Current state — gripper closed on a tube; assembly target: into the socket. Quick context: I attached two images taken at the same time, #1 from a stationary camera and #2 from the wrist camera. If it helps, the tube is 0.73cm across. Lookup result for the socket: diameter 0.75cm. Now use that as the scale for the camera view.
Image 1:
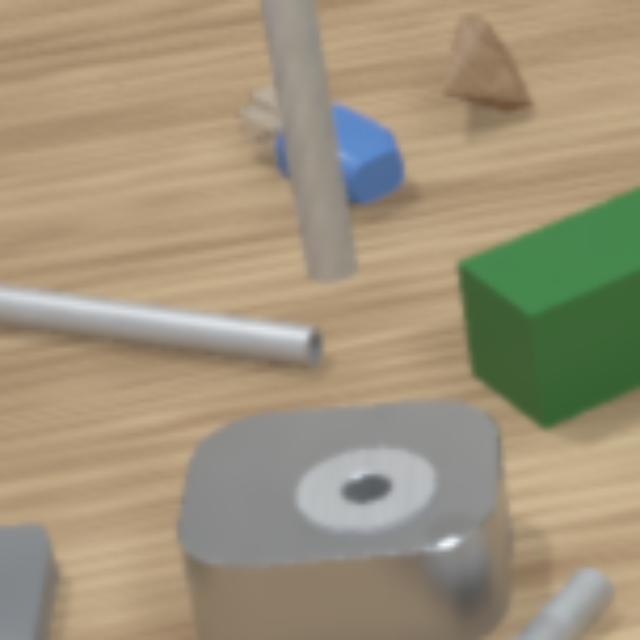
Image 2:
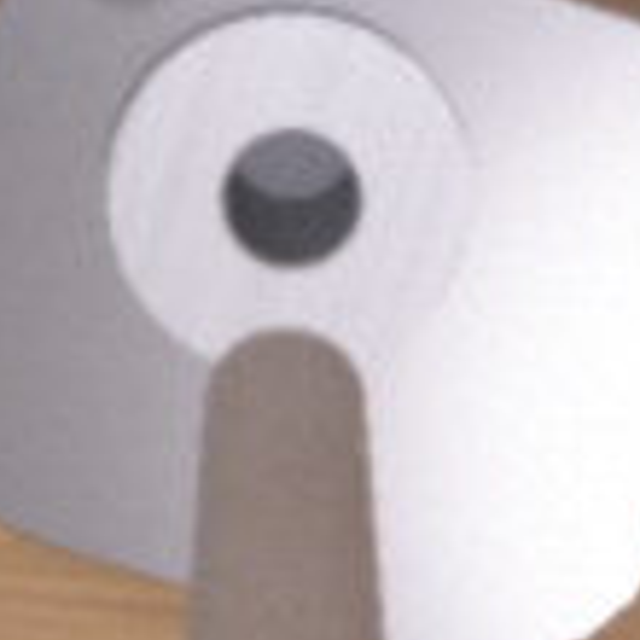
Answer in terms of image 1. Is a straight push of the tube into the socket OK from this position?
Yes. It's lined up and straight, so guide it straight in.
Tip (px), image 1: [332, 269]
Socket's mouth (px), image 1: [366, 487]
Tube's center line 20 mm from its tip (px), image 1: [312, 148]
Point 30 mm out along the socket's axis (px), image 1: [339, 318]
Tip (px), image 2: [285, 405]
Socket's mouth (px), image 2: [291, 200]
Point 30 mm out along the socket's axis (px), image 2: [288, 351]
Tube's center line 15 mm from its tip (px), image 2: [285, 518]
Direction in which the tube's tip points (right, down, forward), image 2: [-0.02, -0.41, 0.91]
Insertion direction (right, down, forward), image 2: [-0.01, -0.41, 0.91]
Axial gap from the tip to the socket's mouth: 38.3 mm
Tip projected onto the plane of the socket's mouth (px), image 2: [289, 201]
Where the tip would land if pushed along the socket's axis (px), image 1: [366, 487]
